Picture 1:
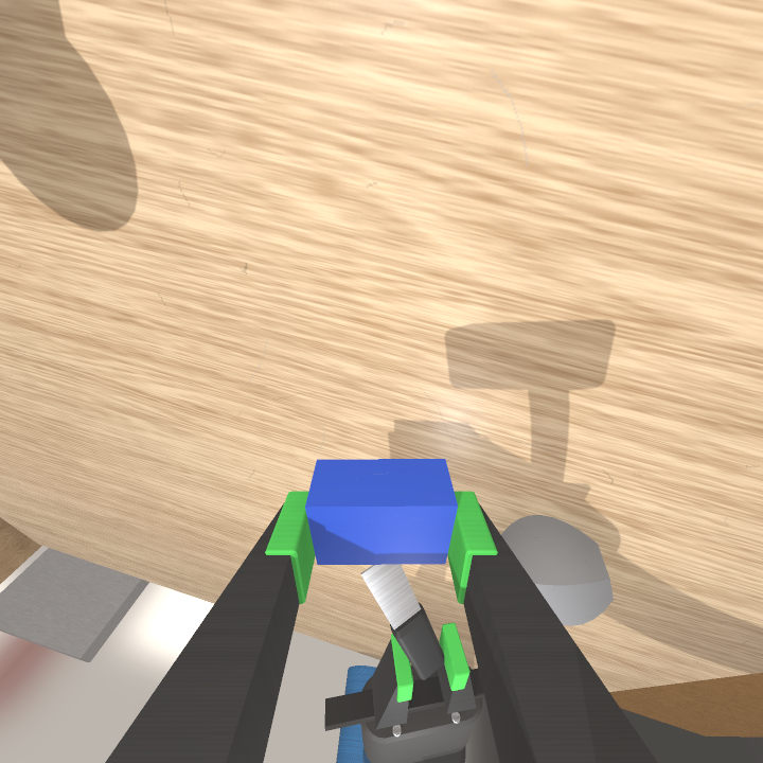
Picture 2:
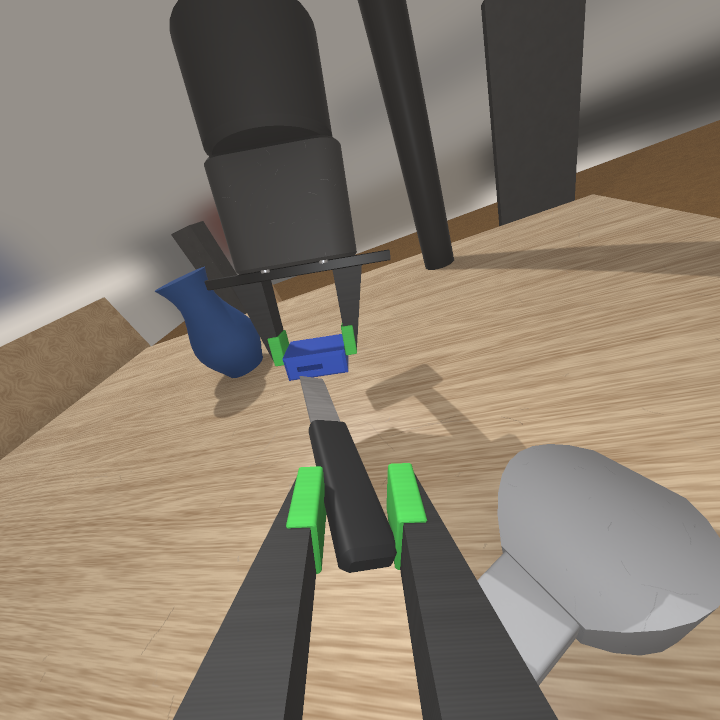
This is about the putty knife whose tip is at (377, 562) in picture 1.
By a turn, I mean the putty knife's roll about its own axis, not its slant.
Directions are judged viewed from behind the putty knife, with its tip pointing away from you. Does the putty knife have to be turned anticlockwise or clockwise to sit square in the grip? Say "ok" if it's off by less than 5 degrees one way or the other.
anticlockwise
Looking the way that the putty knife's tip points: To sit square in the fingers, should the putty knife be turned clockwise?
no
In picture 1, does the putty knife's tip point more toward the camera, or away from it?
toward
